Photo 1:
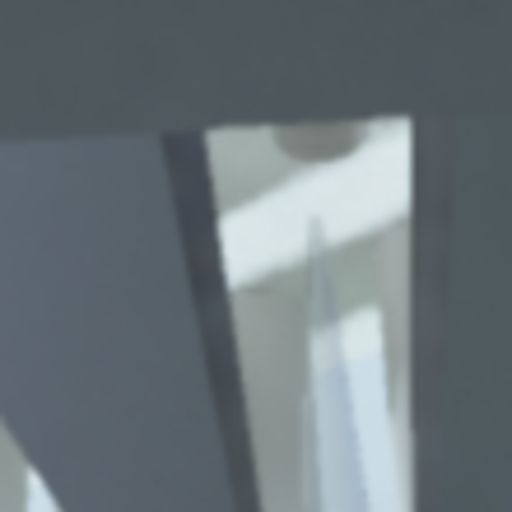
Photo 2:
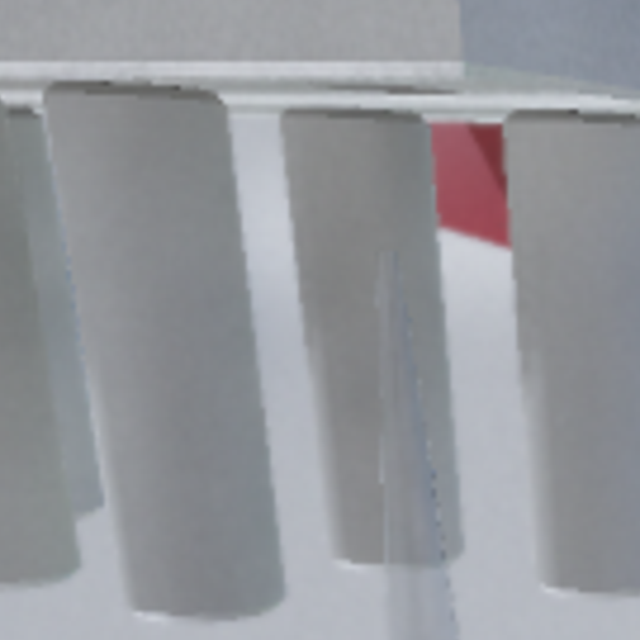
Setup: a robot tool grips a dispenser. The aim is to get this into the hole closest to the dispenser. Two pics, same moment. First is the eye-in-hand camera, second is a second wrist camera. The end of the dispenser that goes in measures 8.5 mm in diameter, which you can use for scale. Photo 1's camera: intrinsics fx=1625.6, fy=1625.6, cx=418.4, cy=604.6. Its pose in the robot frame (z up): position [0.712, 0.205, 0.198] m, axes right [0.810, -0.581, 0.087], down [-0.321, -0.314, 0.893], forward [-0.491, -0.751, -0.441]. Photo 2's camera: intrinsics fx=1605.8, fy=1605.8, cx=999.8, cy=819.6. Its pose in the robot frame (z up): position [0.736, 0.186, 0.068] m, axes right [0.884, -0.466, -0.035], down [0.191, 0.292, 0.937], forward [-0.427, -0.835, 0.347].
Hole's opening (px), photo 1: (320, 130)
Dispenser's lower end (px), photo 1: (315, 220)
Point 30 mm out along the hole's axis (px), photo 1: (336, 334)
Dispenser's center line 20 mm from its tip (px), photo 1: (326, 361)
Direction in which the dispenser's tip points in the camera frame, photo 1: [-0.09, -0.89, 0.44]
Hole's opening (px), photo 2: (386, 89)
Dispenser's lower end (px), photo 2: (387, 250)
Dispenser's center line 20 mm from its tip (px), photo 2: (409, 488)
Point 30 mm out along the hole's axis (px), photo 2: (420, 463)
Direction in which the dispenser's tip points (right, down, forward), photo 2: [0.03, -0.94, -0.35]
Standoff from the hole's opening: 12.5 mm
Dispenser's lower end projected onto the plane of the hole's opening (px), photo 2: (372, 89)
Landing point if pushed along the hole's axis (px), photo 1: (309, 139)
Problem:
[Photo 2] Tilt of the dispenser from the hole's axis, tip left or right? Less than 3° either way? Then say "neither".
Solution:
neither
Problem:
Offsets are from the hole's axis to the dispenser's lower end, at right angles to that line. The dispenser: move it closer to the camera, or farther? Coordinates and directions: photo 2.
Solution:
Closer
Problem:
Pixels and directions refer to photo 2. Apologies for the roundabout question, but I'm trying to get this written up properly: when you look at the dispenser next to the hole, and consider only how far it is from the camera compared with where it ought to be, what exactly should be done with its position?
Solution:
Move it closer to the camera
